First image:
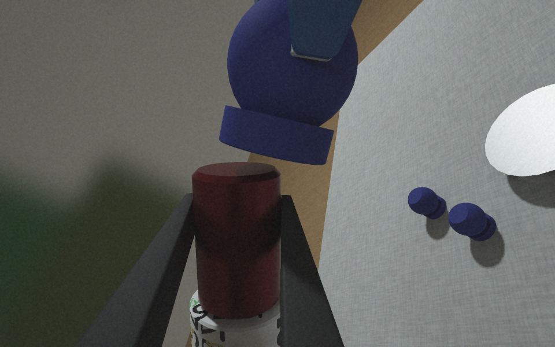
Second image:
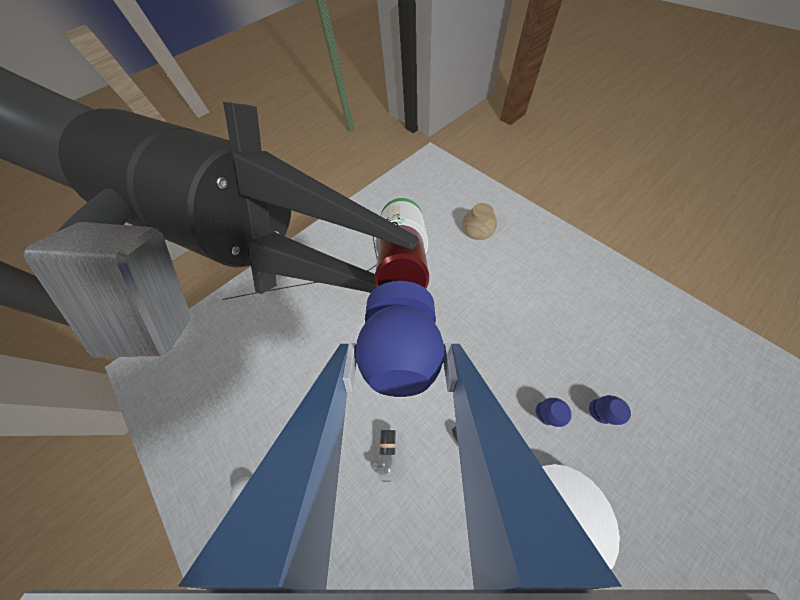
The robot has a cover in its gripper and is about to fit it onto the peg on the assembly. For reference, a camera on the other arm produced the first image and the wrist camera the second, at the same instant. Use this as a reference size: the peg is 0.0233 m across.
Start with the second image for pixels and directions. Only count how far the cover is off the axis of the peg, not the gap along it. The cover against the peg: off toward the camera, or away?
away
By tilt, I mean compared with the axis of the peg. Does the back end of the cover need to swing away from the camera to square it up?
No
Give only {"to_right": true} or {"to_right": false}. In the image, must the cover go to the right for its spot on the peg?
{"to_right": true}
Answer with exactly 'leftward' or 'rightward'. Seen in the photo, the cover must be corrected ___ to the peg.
rightward
